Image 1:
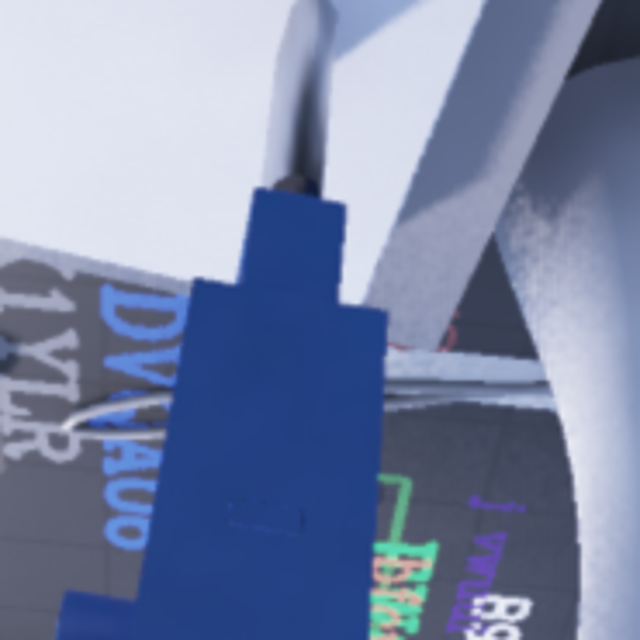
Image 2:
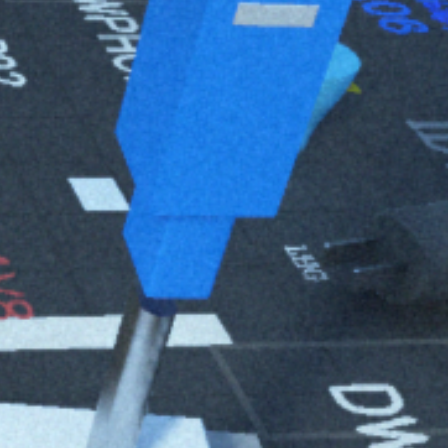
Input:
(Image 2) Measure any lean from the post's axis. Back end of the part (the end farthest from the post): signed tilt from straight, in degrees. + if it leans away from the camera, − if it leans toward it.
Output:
-3°
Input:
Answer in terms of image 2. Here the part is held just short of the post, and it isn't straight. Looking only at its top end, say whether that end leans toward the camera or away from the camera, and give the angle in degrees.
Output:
Toward the camera, 3°
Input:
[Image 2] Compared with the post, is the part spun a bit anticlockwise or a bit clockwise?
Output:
anticlockwise
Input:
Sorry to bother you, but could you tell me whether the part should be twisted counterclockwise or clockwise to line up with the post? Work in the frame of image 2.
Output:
Clockwise
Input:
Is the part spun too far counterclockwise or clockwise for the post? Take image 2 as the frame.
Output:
Counterclockwise
